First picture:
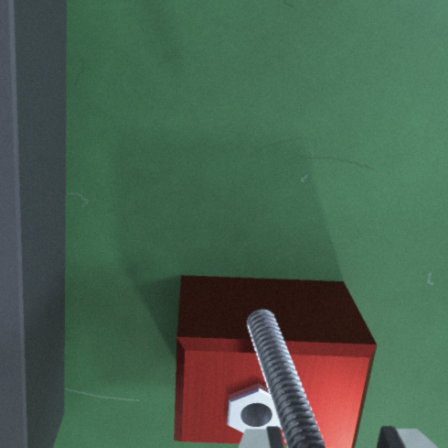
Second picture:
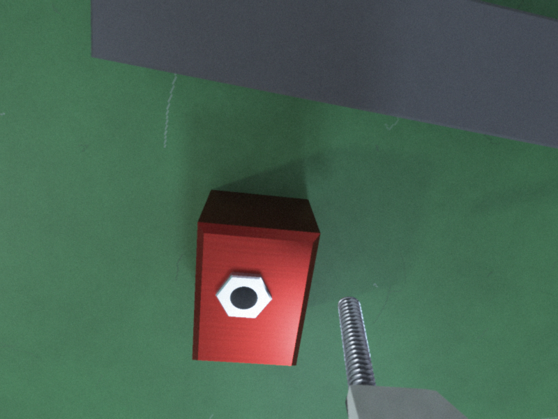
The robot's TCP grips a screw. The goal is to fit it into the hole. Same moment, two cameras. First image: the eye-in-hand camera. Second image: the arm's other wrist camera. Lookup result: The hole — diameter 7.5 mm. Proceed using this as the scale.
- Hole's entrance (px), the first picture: (256, 415)
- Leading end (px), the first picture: (260, 319)
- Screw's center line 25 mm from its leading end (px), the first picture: (300, 430)
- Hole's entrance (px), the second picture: (243, 298)
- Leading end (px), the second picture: (348, 303)
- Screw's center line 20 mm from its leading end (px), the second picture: (359, 370)
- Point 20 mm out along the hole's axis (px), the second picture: (239, 355)
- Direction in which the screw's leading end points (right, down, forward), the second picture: [0.06, -0.49, 0.87]
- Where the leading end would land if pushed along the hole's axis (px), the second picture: (347, 300)
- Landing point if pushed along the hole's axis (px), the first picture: (259, 314)
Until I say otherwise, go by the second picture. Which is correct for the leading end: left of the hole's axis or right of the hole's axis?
Right
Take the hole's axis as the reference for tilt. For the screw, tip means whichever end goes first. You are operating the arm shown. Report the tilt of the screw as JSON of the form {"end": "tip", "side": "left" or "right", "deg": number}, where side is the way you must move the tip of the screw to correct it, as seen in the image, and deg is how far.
{"end": "tip", "side": "left", "deg": 6.9}
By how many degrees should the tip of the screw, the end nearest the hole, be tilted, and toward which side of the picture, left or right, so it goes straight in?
6.9° to the left
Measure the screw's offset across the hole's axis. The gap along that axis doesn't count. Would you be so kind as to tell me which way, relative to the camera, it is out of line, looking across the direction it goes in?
Away from the camera
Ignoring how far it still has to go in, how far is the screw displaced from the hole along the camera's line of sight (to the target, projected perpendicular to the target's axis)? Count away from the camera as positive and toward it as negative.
+5.7 mm
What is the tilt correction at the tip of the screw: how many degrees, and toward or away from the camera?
6.7° away from the camera
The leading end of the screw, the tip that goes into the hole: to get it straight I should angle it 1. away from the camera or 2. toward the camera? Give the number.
1
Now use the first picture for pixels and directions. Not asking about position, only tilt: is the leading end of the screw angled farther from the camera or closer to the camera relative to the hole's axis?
Closer
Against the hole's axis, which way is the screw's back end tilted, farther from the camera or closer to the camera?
Farther
